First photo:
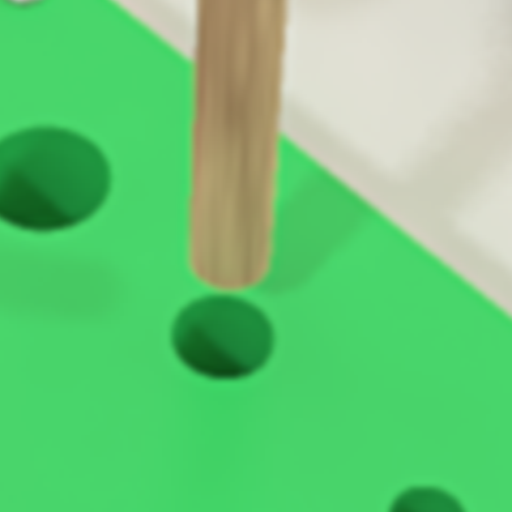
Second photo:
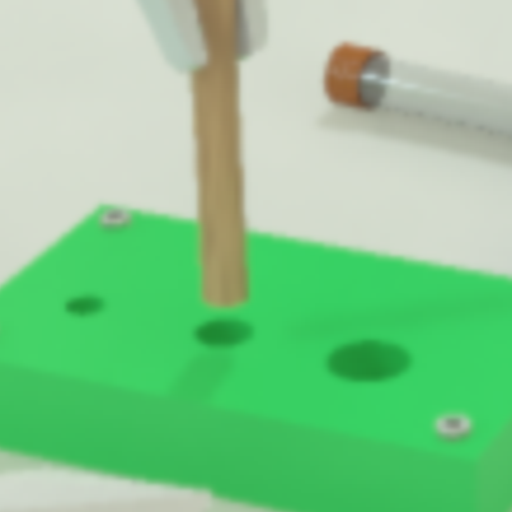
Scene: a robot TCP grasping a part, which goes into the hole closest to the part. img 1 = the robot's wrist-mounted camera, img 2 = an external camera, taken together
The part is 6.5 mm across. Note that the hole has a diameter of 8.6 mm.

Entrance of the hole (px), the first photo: (222, 336)
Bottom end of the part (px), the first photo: (229, 257)
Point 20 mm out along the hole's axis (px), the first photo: (232, 188)
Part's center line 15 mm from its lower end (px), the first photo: (235, 140)
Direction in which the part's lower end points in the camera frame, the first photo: [0.10, 0.67, 0.73]
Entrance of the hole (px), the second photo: (224, 332)
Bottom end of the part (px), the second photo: (225, 296)
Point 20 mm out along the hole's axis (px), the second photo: (216, 205)
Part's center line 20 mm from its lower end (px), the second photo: (219, 166)
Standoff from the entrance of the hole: 7.2 mm
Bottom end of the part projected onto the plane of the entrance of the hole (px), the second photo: (228, 341)
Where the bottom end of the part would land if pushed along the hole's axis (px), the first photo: (225, 308)
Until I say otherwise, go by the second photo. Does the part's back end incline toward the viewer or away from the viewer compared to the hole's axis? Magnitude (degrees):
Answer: 0°
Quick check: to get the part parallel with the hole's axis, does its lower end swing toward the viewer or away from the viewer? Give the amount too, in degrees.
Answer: 0°
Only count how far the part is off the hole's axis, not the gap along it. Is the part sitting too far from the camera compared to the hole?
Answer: No
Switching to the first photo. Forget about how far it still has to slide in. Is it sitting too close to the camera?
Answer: No
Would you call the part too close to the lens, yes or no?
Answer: No
